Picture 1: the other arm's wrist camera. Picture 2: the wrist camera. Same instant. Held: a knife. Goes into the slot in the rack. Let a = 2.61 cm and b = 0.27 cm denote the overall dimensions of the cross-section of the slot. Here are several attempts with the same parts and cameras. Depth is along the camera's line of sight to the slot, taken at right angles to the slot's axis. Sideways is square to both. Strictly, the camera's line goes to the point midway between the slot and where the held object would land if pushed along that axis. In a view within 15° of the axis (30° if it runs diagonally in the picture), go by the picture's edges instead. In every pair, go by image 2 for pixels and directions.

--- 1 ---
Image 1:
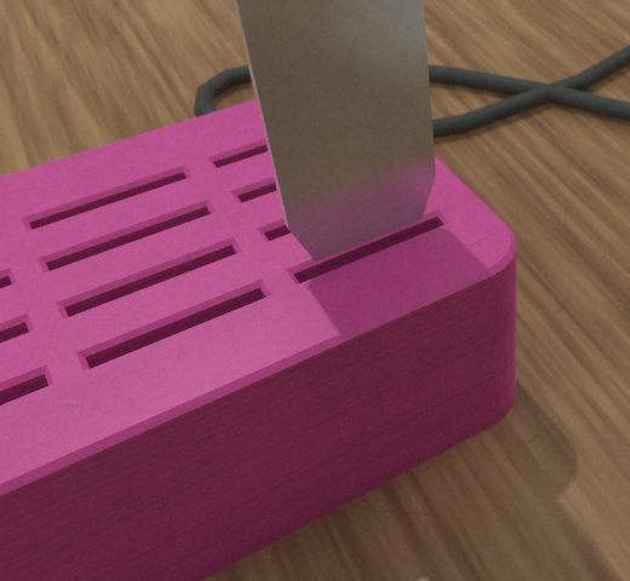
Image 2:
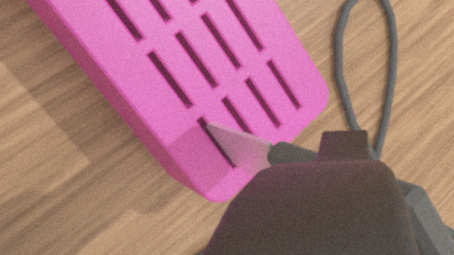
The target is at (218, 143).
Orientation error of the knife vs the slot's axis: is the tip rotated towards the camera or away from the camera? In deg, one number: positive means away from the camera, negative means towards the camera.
0
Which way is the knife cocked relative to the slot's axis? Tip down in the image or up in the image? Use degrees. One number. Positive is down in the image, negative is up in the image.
0
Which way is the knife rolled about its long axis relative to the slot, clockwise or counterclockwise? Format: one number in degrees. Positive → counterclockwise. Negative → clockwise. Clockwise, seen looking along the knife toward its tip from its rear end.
0
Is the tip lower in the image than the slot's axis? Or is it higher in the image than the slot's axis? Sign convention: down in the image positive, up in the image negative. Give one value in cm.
-0.02
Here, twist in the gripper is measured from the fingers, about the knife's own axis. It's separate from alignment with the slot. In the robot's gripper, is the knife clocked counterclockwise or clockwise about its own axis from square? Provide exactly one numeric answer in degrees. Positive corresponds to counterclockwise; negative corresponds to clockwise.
28

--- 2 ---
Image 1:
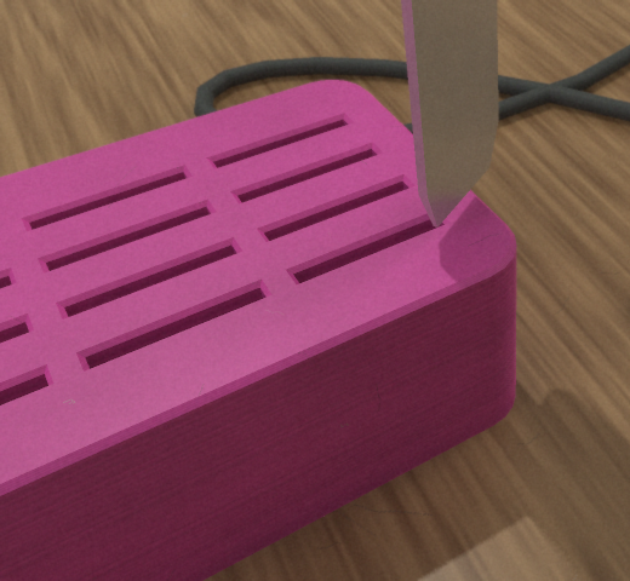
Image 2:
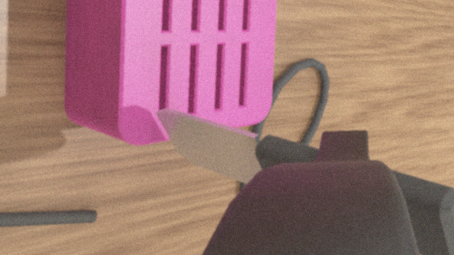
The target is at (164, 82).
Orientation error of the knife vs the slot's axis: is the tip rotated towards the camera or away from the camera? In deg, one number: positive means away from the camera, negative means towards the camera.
-2
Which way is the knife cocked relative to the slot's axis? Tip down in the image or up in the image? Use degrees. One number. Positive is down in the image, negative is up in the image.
0
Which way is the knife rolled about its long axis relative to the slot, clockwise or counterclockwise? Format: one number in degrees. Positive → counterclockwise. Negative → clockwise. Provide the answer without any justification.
31
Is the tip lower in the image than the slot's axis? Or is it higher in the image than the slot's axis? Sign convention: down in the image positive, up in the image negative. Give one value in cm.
1.65
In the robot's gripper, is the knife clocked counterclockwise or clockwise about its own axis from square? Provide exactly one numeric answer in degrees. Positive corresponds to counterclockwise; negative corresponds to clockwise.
23

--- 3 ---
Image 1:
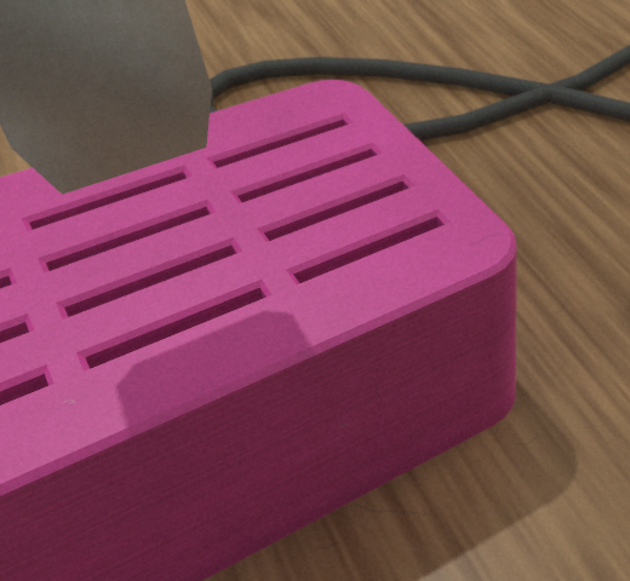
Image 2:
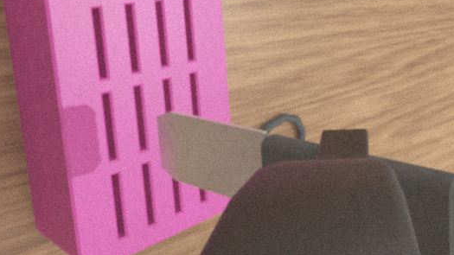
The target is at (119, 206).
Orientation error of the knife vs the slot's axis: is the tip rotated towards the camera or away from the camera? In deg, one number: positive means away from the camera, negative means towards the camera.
-4
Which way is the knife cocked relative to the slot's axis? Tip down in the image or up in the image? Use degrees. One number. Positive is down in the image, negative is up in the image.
4
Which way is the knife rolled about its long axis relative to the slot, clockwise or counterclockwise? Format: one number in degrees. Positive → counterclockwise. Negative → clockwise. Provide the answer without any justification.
0
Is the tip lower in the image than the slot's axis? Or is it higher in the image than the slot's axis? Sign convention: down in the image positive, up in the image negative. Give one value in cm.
-2.58
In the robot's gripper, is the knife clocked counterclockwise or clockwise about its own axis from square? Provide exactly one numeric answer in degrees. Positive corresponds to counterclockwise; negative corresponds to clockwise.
0

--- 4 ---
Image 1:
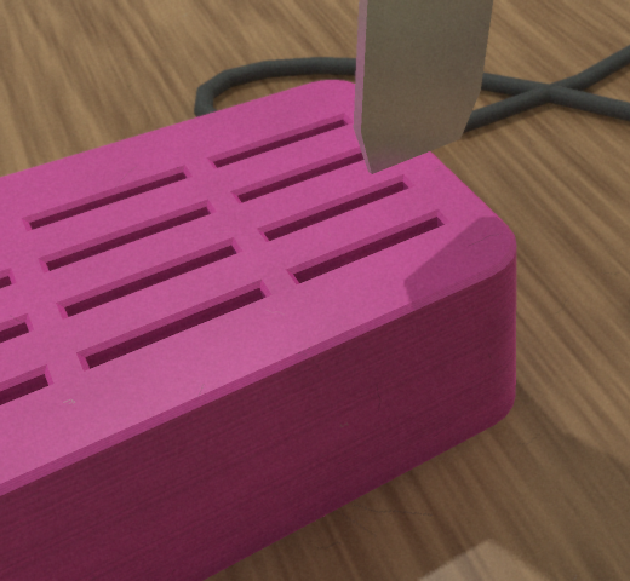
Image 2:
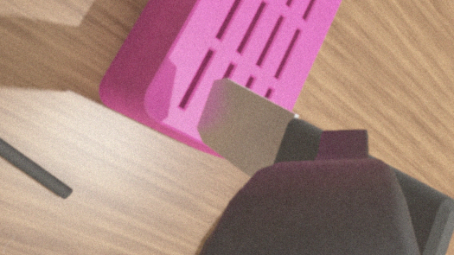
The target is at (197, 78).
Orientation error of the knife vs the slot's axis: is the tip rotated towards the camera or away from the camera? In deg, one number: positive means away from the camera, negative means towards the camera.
3
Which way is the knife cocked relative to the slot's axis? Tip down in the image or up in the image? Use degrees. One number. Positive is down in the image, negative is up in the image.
-10
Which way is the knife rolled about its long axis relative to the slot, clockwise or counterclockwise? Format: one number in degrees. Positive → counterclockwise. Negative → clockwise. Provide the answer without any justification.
15
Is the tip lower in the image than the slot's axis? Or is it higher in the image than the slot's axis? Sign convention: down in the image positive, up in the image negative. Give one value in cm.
0.90
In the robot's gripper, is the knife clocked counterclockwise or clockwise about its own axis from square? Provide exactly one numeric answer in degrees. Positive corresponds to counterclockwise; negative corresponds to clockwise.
-24

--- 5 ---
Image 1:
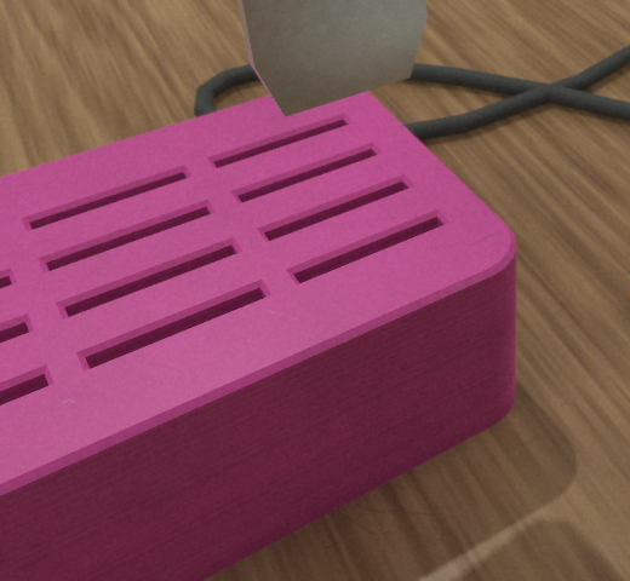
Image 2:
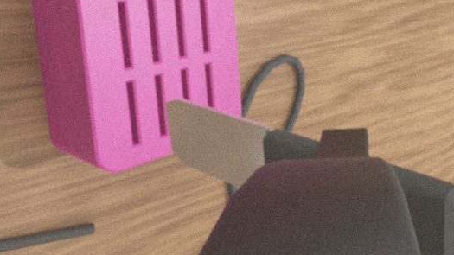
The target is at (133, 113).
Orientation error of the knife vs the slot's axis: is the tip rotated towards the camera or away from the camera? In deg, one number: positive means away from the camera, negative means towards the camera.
-2
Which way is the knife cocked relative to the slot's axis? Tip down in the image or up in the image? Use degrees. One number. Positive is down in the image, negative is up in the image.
-2
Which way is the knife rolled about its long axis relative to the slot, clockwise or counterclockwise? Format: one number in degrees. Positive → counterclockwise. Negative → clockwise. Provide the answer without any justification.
4
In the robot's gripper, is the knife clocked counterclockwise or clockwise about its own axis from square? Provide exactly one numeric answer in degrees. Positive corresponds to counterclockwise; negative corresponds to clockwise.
4
